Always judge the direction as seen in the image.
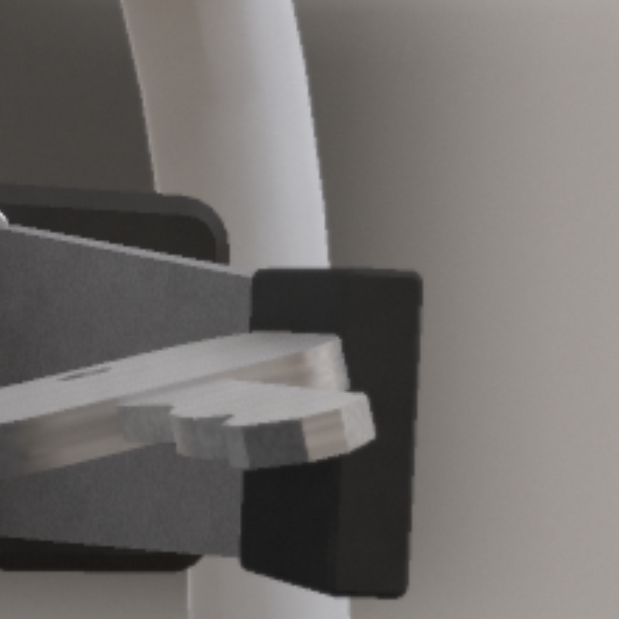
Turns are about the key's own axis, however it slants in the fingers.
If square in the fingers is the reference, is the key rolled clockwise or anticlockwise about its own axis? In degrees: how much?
15.6° anticlockwise
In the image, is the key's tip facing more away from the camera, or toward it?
Toward
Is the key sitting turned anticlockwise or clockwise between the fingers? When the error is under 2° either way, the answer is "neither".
Anticlockwise
